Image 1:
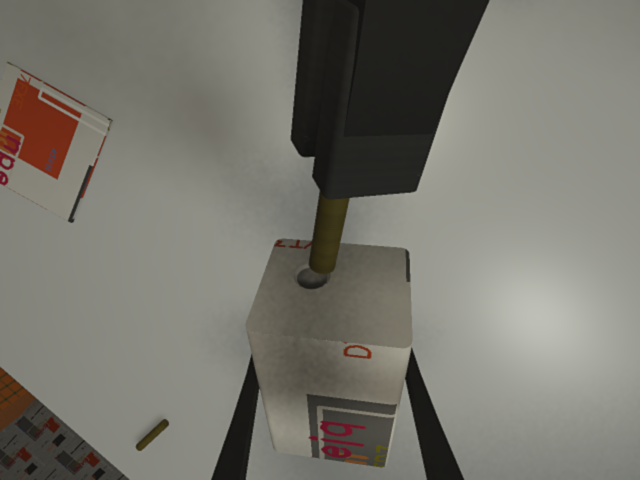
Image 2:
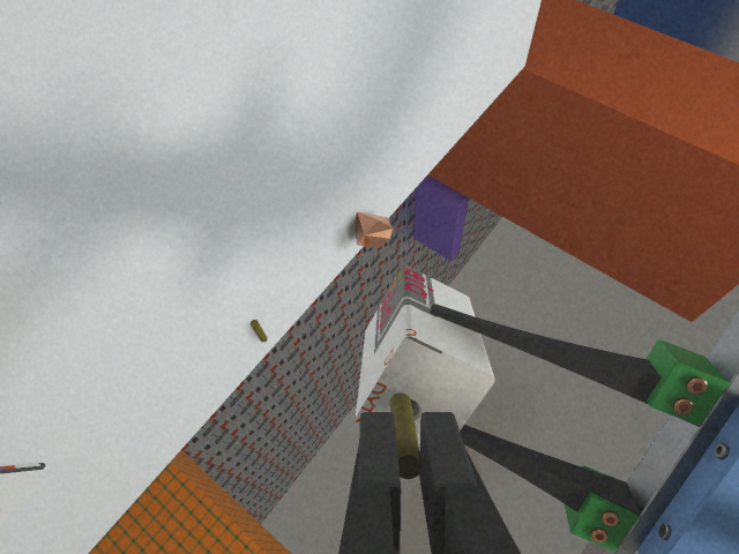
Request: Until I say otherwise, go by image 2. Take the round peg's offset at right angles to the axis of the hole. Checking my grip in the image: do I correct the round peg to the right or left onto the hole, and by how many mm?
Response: Right, 2 mm
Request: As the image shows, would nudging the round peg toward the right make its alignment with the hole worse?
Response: No
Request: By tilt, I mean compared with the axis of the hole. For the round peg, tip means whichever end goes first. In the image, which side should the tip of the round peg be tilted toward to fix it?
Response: Right
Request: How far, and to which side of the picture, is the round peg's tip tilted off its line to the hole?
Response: 3° to the left
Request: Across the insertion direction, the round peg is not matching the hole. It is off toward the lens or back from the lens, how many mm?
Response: Toward the lens, 3 mm.
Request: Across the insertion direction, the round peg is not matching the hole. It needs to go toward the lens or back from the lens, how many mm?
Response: Back from the lens, 3 mm.
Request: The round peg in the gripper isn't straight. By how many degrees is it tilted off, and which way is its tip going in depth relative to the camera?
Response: 8°, tip away from the camera
